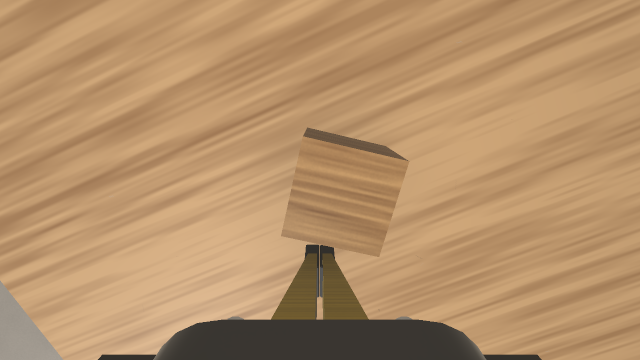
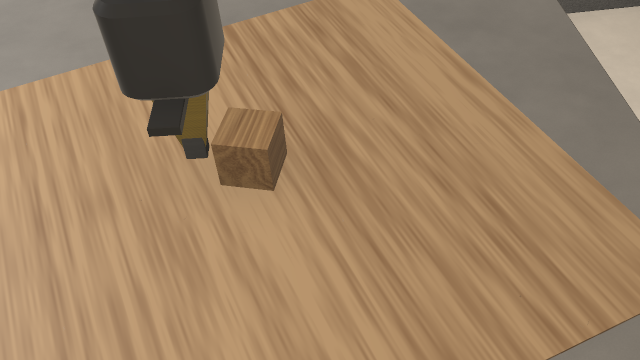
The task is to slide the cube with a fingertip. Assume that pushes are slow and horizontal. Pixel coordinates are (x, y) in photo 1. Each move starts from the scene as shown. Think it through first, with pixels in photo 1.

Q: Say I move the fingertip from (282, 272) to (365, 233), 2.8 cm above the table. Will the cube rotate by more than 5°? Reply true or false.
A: Center of mass: (339, 185)
Looking along the push, its line passes 1.6 cm right of the center of mass.
Pushing on the right turns it counterclockwise.
Answer: true

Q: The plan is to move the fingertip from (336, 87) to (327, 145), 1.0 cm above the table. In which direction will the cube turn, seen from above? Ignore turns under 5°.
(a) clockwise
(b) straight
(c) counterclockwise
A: Center of mass: (339, 185)
Looking along the push, its line passes 0.7 cm right of the center of mass.
Pushing on the right turns it counterclockwise.
Answer: c

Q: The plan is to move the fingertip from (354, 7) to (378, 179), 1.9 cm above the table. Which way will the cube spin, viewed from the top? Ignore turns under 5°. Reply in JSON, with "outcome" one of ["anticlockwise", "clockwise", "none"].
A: Center of mass: (339, 185)
Looking along the push, its line passes 1.4 cm left of the center of mass.
Pushing on the left turns it clockwise.
Answer: {"outcome": "clockwise"}

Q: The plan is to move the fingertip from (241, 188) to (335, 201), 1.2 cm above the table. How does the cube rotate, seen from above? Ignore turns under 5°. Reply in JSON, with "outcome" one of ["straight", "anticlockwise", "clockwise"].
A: Center of mass: (339, 185)
Looking along the push, its line passes 0.8 cm right of the center of mass.
Pushing on the right turns it counterclockwise.
Answer: {"outcome": "anticlockwise"}

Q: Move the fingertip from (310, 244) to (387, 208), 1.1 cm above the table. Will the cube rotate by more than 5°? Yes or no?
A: Center of mass: (339, 185)
Looking along the push, its line passes 1.9 cm right of the center of mass.
Pushing on the right turns it counterclockwise.
Answer: Yes
